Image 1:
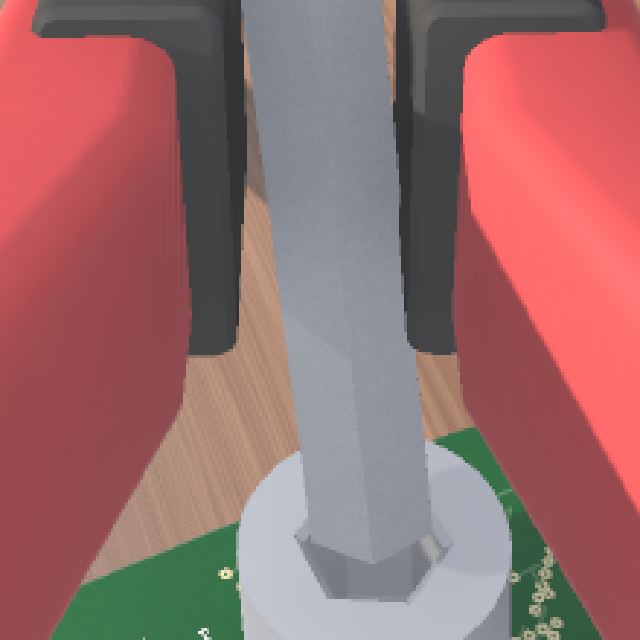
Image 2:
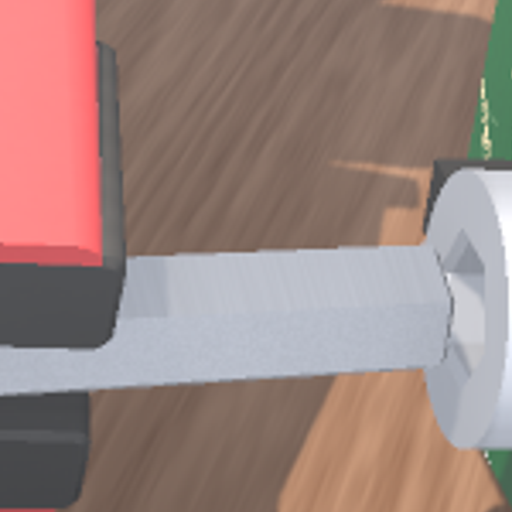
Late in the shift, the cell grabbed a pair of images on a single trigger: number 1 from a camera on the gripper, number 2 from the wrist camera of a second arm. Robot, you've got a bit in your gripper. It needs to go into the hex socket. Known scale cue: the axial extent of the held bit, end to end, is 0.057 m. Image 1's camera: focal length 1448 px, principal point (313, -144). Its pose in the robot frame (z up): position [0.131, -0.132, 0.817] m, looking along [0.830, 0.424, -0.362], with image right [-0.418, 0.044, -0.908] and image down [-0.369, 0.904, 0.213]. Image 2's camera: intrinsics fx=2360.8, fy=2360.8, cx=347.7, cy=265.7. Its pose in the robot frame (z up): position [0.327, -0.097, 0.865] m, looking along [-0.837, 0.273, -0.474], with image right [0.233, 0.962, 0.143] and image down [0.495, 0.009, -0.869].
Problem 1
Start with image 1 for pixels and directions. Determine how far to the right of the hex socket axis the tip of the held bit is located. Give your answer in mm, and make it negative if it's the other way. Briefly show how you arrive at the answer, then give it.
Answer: Leading end at (371, 517), hex socket at (373, 538)
Gap along the axis ≈ 2.2 mm
Pushed straight in, it lands at (372, 540)
Its miss has a component of 0.6 px left
Scale that way ≈ 14.38 px/mm
Offset = 0.6 / 14.38 = 0.0 mm
Answer: 0.0

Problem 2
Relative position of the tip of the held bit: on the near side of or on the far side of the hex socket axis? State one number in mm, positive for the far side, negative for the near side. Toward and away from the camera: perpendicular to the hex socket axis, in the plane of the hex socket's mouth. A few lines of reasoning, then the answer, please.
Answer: Image 1: leading end at (371, 517), hex socket at (373, 538)
Image 2: leading end at (430, 307), hex socket at (461, 309)
Let g be the gap along the axis, d the offset away from image 1's camera, and s the offset to the right in image 1
s ≈ 0.0 mm
In image 1 it looks 1.3 mm out along the axis: 0.64 g + 0.77 d = 1.3
In image 2 it looks 2.1 mm out along the axis: 0.95 g - 0.18 d + 0.26 s = 2.1
Solving: g = 2.2 mm, d = -0.1 mm
Answer: -0.1

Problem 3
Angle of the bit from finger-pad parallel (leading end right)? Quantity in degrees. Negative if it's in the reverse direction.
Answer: +5

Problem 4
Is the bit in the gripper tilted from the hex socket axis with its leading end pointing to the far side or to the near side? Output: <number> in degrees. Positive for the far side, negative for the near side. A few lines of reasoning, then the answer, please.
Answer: If it were straight, the bit would be seen about 40° from end-on
It's seen about 46° from end-on
Its back end leans 46 - 40 = 6° to the far side, so its leading end points to the near side
Answer: -6
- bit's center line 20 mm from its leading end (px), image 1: (344, 271)
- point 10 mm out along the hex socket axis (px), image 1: (369, 433)
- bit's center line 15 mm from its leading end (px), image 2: (221, 318)
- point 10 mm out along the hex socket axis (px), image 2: (320, 308)
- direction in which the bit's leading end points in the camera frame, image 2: [0.93, -0.04, 0.38]
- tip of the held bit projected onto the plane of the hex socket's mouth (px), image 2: (461, 307)
